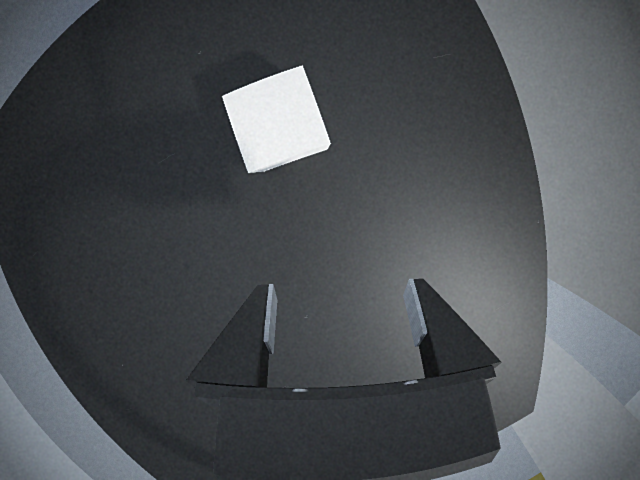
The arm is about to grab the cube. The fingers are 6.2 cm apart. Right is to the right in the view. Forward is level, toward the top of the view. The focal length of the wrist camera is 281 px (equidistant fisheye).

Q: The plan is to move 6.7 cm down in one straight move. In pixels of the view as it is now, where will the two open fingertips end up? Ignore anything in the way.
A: (288, 250) and (377, 247)

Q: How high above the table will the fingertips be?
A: 2.9 cm

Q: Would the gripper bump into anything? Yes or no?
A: No
